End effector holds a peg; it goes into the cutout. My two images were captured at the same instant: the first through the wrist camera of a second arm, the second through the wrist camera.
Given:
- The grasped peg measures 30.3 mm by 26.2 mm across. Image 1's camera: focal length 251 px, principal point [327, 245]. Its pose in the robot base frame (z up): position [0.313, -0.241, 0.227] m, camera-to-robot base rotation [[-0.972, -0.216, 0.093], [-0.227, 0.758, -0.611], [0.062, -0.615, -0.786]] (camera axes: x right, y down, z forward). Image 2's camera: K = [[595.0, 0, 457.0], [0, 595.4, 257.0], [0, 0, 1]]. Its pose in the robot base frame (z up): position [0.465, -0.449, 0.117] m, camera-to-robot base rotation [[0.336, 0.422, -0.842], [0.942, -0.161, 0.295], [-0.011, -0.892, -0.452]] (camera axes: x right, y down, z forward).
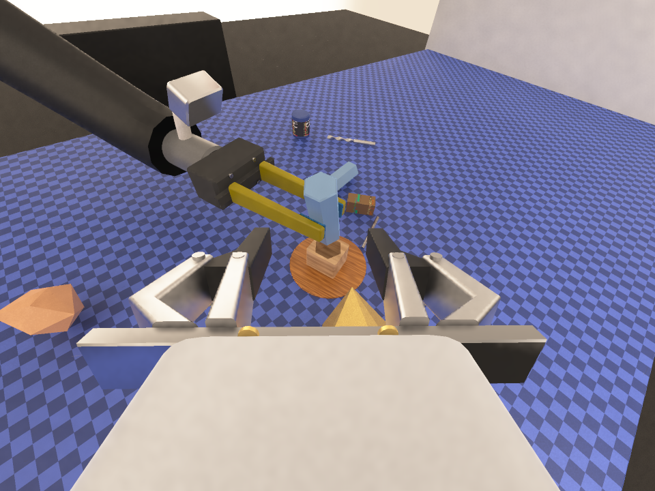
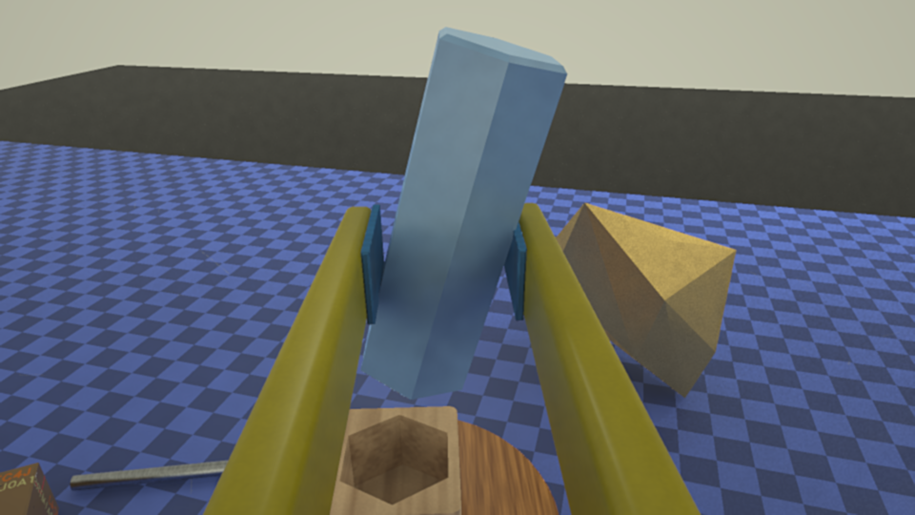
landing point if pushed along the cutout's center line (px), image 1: [325, 250]
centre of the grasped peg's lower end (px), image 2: [412, 365]
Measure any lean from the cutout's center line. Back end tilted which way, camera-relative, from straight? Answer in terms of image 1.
Toward the camera.
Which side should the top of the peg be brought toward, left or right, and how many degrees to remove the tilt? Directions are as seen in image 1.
Right, 6°
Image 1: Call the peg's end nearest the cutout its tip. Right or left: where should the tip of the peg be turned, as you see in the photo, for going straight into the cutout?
left
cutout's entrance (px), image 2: [396, 455]
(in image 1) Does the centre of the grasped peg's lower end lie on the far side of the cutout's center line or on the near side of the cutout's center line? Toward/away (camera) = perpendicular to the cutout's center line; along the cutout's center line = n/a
near side
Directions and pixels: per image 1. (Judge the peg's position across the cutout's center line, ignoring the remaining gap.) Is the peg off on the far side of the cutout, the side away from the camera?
No
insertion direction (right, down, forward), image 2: [0.01, 0.89, 0.45]
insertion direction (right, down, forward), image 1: [-0.06, 0.62, 0.79]
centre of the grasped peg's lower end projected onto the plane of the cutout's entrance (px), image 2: [417, 454]
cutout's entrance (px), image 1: [328, 247]
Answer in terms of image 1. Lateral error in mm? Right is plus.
-2.4 mm
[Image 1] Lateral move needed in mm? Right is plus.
2.4 mm
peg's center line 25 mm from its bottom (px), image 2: [434, 285]
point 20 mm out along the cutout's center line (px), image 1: [329, 236]
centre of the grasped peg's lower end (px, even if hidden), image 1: [327, 233]
